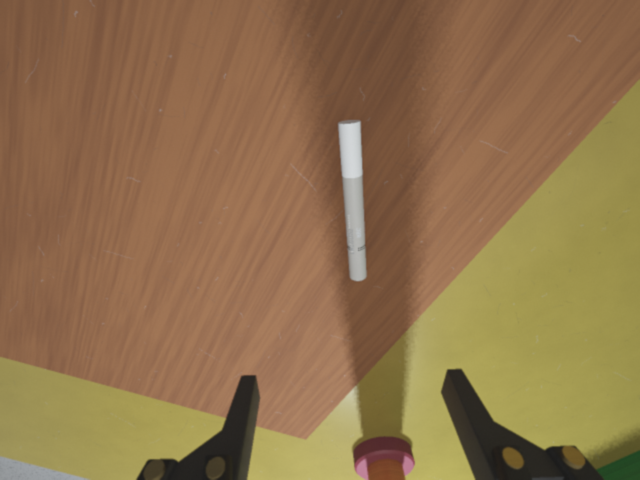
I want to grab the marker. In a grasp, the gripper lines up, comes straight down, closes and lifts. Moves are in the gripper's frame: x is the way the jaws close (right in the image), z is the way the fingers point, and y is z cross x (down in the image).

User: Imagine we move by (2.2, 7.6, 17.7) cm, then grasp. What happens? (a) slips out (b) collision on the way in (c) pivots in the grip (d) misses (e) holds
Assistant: e

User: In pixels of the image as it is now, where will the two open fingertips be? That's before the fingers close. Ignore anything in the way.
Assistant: (319, 268) and (385, 266)

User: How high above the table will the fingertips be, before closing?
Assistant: 0.4 cm

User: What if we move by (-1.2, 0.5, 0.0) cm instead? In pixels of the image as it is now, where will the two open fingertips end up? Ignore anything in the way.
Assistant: (224, 396) and (406, 390)

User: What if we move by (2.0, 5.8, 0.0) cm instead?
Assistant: (320, 470) and (465, 465)

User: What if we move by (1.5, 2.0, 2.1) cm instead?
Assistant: (306, 371) and (453, 367)

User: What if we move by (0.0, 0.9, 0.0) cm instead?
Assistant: (261, 402) and (439, 397)

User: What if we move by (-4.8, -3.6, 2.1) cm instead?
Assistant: (111, 268) and (298, 263)

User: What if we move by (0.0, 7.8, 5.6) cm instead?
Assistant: (287, 385) and (388, 382)

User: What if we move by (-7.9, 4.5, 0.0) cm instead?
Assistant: (78, 462) and (232, 457)

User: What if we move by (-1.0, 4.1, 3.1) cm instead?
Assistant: (257, 382) and (385, 378)
